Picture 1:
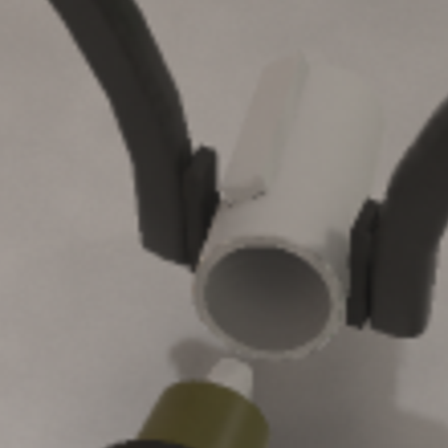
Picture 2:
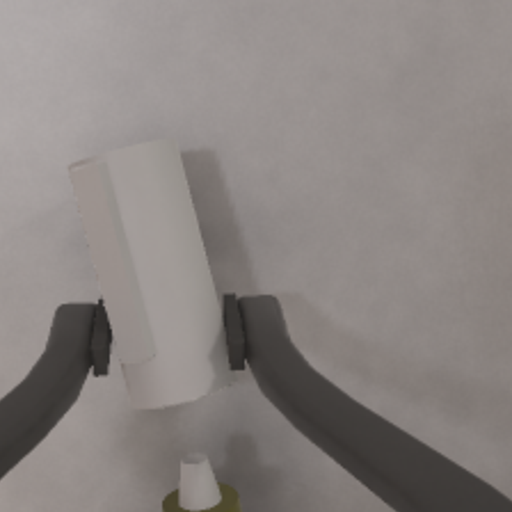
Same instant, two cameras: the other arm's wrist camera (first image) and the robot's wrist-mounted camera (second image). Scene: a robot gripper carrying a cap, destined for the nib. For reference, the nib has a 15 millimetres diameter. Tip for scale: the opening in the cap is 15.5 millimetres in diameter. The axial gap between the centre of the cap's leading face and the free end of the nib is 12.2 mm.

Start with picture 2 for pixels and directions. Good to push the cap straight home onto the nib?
Not yet. Tilt the cap's back end 6.3° right and 10.1° to the near side, pivoting on its leading end. Then guide it straight on.

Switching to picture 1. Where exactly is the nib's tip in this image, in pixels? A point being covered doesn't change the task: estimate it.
[234, 372]

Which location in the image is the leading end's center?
[267, 300]

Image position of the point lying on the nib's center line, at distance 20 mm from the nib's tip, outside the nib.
[285, 255]

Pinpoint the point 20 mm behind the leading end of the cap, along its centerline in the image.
[294, 209]

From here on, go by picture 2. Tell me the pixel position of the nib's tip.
[194, 458]

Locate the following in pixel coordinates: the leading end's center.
[184, 392]

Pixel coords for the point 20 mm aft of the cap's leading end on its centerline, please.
[154, 277]

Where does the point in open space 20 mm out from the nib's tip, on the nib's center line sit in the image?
[177, 348]

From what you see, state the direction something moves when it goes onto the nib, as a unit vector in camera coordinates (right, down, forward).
[0.14, 0.96, 0.25]

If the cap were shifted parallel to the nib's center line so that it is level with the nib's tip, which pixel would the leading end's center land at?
[194, 458]

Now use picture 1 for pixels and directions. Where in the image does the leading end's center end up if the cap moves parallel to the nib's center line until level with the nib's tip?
[235, 372]
